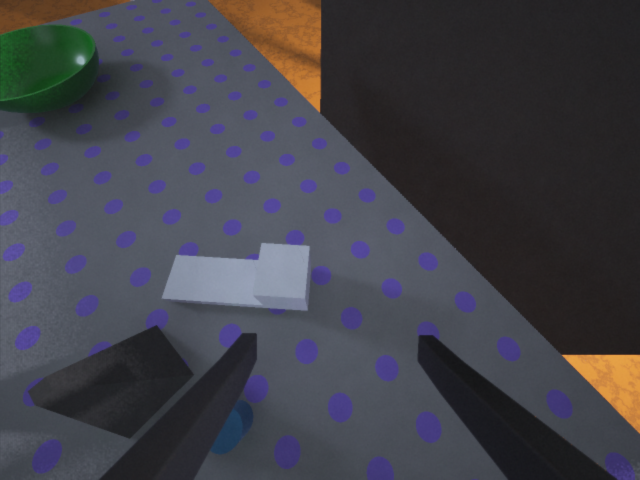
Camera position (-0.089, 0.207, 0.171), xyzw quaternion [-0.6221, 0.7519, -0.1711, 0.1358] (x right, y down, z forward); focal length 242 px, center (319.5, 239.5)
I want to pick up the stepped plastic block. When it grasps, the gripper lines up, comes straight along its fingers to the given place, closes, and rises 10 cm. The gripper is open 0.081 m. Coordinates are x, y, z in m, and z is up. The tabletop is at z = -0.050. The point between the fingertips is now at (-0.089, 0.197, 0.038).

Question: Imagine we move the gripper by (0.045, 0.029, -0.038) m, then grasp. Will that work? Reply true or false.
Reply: true
